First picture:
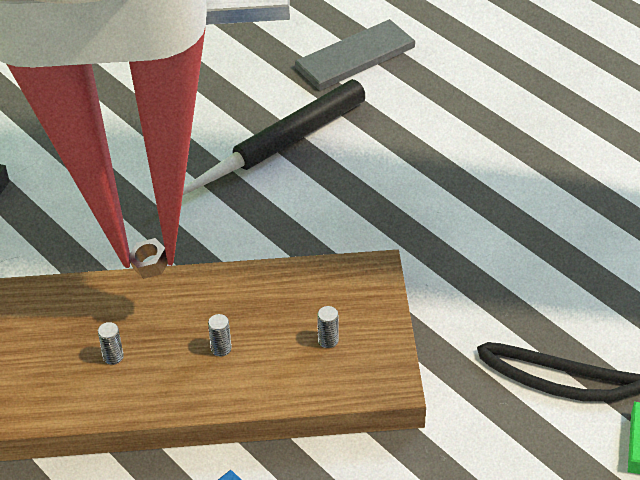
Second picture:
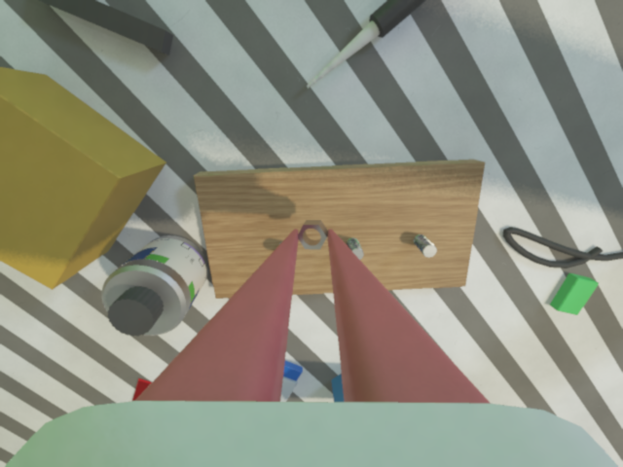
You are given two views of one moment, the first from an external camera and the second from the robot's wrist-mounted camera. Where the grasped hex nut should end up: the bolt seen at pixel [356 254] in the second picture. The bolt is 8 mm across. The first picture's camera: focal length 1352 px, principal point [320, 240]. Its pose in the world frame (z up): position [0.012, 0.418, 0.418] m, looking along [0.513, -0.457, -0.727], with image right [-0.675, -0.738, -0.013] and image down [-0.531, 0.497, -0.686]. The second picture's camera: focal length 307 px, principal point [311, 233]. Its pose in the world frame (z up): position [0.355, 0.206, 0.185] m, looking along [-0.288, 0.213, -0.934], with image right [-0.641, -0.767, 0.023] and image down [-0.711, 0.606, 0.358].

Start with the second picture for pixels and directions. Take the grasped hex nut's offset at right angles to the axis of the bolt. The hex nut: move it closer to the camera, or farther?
Farther

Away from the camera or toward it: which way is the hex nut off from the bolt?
toward

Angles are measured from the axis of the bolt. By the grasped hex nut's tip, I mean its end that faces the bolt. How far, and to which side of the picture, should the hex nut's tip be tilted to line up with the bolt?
13° to the left

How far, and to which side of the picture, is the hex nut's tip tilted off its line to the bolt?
13° to the right
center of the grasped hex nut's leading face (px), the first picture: [152, 264]
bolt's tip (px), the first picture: [218, 321]
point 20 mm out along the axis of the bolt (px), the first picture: [214, 286]
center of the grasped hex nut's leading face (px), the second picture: [314, 231]
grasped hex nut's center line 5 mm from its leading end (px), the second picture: [312, 235]
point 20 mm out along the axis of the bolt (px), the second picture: [363, 271]
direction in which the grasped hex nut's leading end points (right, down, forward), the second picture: [0.21, -0.37, 0.91]
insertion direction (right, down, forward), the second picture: [-0.02, -0.36, 0.93]
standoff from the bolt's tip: 12.7 mm
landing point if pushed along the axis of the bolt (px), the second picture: [313, 223]
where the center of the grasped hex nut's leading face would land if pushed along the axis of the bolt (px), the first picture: [155, 286]

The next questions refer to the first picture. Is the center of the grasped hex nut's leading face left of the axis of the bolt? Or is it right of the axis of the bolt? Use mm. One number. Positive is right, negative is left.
-21.7

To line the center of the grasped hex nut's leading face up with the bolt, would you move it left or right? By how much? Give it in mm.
21.7 mm right
